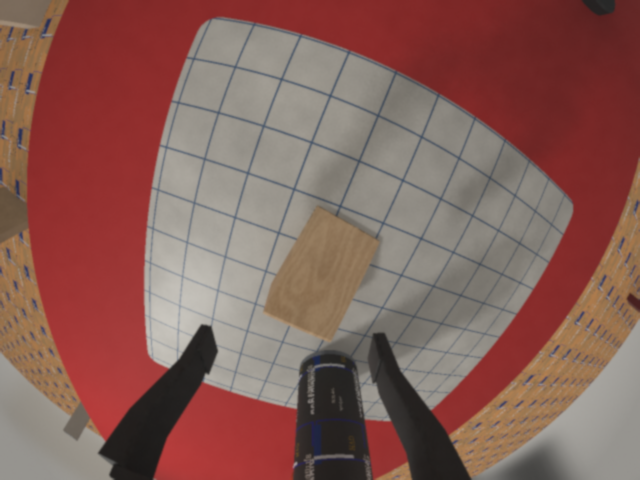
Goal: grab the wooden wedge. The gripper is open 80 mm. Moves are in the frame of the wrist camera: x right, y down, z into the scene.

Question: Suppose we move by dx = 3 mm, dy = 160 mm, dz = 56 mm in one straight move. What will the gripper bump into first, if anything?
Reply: The can

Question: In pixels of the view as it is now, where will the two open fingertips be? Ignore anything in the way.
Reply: (265, 464) and (350, 466)

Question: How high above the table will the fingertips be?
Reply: 74 mm
